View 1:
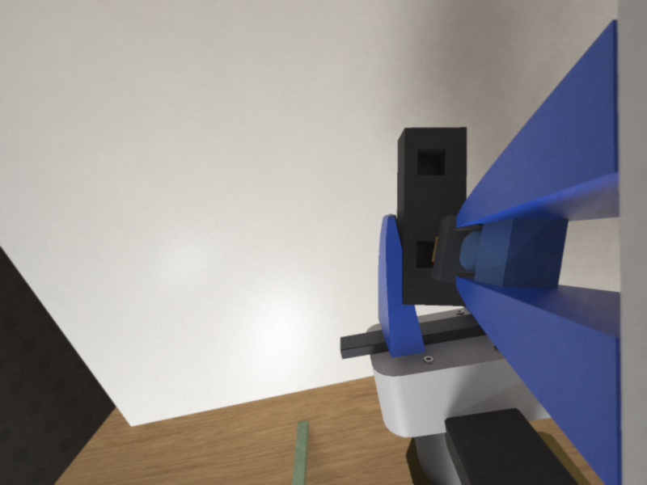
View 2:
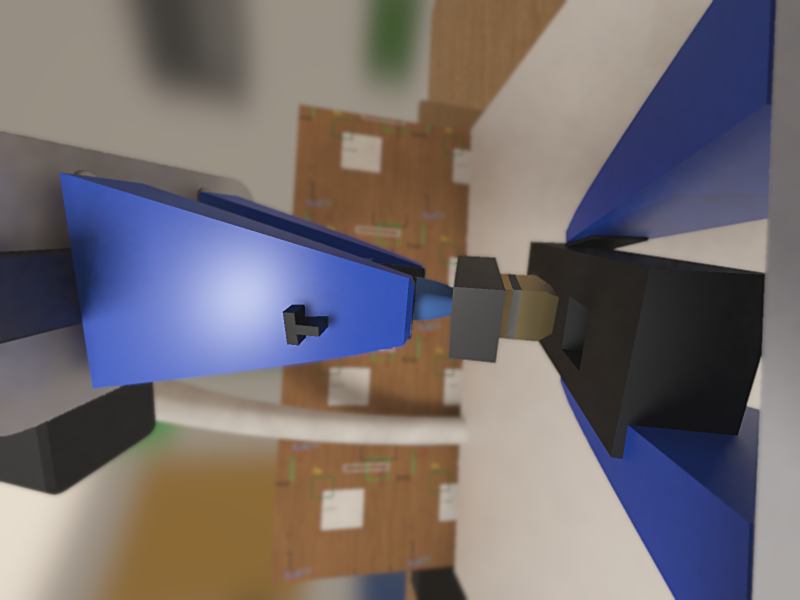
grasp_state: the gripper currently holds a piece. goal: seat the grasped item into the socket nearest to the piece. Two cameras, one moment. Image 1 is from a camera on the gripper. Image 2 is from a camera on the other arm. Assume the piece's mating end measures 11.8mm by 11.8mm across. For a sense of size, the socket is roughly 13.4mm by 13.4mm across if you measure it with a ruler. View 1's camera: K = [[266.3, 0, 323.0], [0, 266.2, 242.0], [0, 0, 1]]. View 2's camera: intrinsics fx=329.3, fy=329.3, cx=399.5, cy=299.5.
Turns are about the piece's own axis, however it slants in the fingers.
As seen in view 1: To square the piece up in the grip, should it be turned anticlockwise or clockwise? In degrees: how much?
8.9° anticlockwise
